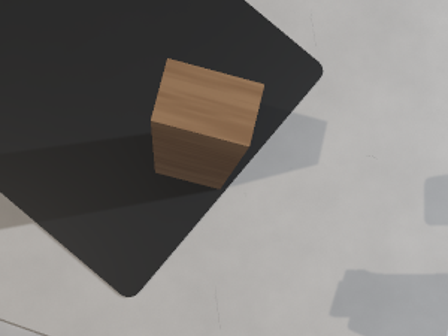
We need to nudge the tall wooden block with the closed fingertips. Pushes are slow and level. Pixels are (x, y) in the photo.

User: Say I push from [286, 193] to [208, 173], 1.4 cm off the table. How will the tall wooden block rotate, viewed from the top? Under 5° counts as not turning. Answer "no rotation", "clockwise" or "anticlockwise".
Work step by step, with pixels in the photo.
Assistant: In the photo, it goes mostly left.
The center of mass is at [199, 137]. Projected to the push's height, it's at [194, 154].
The push's line passes below the center of mass.
Pushing left, below the center of mass, turns it clockwise.
Answer: clockwise
